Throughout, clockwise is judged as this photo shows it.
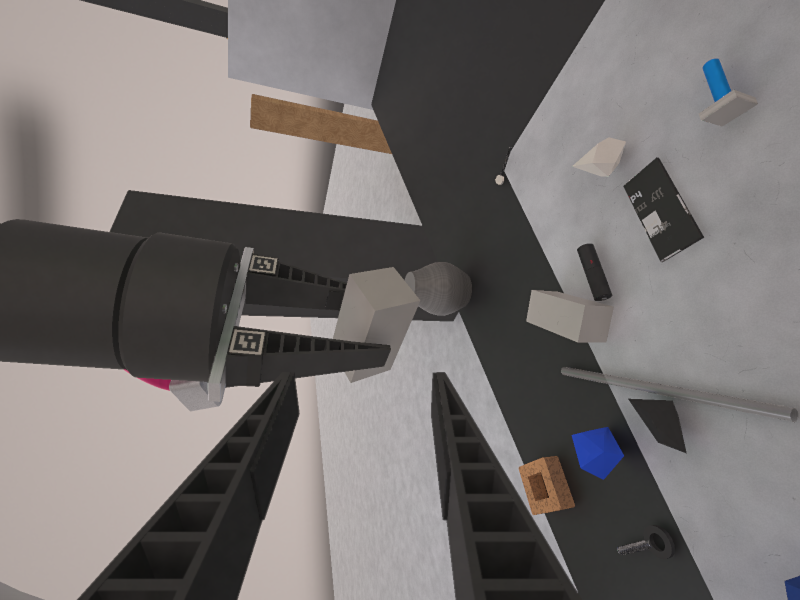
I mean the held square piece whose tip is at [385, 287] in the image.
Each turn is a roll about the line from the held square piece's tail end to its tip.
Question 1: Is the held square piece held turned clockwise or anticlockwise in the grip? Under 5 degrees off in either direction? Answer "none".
anticlockwise
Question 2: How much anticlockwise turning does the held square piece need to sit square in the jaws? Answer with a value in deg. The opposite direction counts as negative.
-25
